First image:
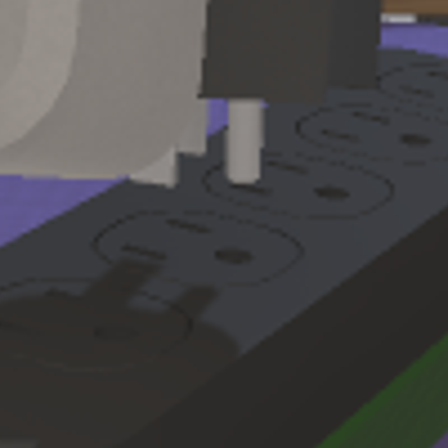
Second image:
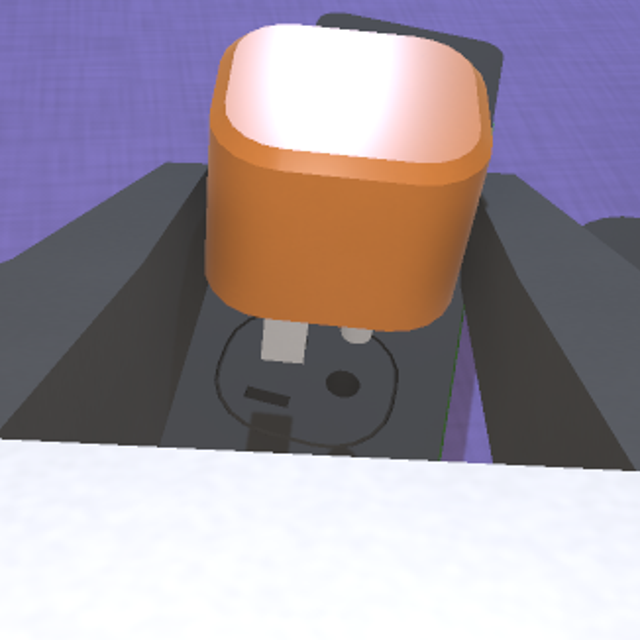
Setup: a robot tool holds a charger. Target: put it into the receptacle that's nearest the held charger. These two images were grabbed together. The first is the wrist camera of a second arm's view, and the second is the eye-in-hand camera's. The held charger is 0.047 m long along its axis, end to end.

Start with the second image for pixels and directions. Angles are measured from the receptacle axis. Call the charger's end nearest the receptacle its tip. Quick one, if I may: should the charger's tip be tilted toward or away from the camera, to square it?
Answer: Toward

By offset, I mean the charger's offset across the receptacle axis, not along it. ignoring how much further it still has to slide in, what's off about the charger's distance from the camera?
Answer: it's too close

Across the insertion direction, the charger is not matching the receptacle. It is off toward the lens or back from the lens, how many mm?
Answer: Toward the lens, 1 mm.

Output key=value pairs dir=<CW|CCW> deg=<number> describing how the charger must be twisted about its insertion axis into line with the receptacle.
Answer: dir=CW deg=10

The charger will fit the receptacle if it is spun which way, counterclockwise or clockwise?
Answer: clockwise

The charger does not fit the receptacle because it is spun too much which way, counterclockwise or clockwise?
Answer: counterclockwise
